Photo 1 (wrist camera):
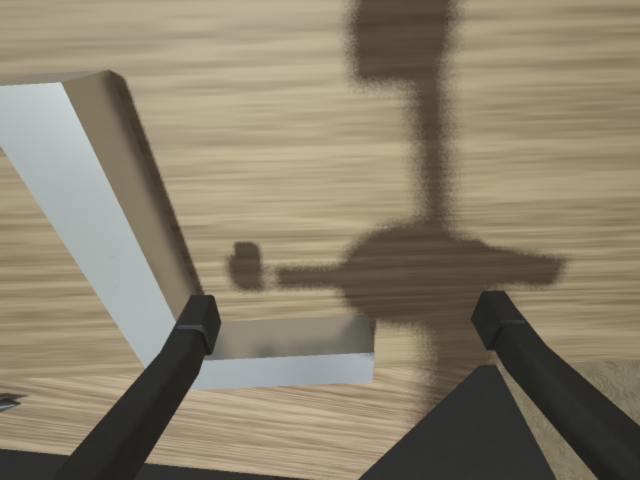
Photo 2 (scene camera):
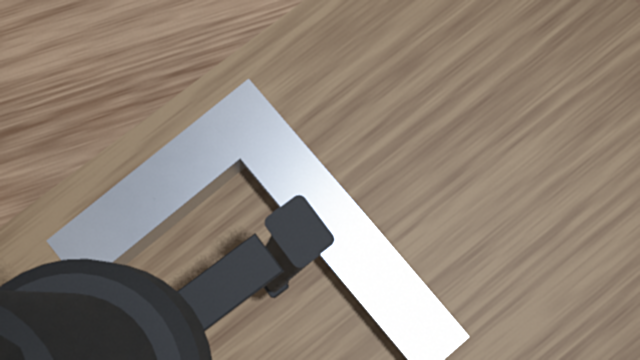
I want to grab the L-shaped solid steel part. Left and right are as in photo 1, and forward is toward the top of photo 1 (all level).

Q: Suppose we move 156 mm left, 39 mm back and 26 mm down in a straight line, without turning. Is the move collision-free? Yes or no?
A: No
